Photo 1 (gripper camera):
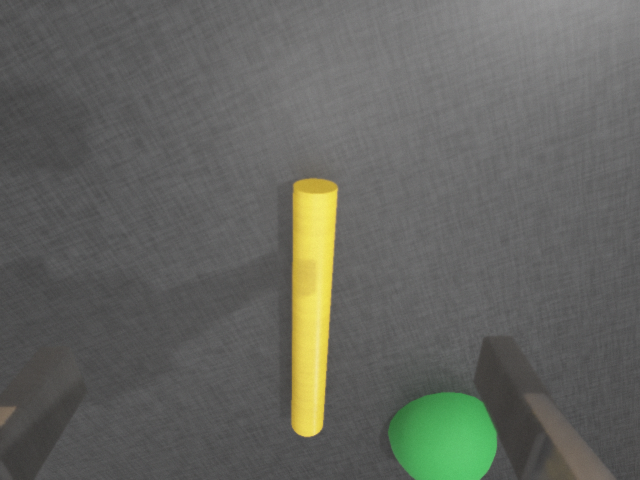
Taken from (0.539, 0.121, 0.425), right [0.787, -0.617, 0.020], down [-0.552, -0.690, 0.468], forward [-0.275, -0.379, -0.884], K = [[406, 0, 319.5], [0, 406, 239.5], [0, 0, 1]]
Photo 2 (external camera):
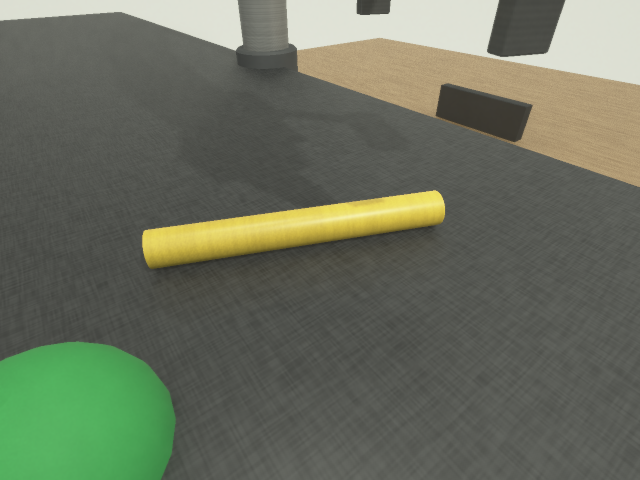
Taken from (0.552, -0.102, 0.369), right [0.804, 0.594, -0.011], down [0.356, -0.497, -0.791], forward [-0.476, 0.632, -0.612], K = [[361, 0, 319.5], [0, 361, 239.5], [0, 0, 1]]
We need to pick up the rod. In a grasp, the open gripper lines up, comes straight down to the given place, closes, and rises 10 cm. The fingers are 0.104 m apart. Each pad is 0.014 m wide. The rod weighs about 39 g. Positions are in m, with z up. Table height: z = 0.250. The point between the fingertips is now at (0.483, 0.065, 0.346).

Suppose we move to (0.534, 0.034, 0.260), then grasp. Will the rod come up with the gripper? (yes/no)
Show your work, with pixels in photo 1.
Open fingertips: (309, 210) and (542, 205)
Their height above the table: 0.010 m
Way in: a finger hits the rod at (308, 232).
Answer: no
